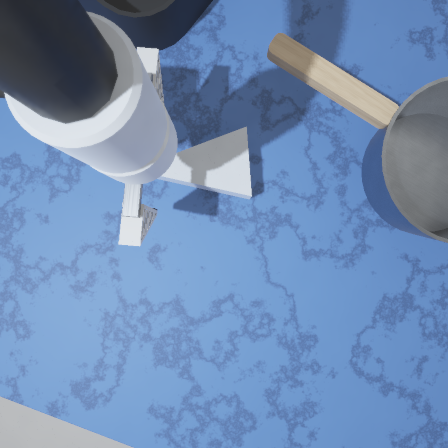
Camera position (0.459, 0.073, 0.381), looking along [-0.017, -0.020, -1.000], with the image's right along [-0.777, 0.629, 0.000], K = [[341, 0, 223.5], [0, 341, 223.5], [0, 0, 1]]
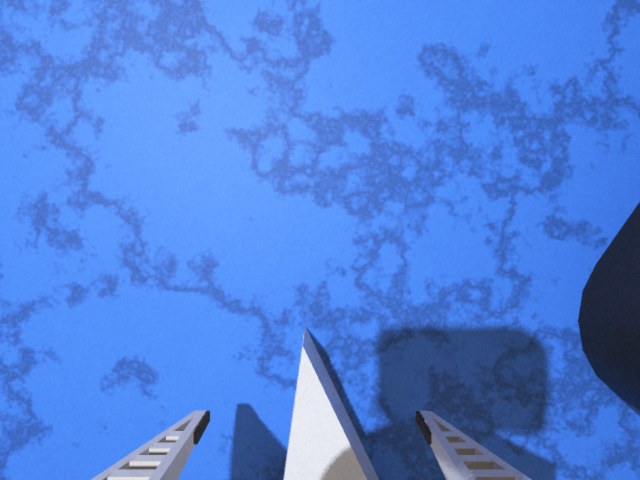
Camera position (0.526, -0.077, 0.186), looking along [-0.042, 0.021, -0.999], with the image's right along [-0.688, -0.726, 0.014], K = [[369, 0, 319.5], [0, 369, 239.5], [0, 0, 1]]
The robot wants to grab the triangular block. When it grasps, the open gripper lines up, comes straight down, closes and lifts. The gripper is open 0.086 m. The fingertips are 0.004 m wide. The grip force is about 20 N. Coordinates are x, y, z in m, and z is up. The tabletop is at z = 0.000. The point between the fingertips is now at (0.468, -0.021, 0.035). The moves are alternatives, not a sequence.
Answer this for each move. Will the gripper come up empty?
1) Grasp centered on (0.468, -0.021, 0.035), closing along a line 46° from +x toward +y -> Yes.
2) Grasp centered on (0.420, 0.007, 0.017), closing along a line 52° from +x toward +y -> No.
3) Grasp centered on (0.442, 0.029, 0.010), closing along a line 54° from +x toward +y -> Yes.
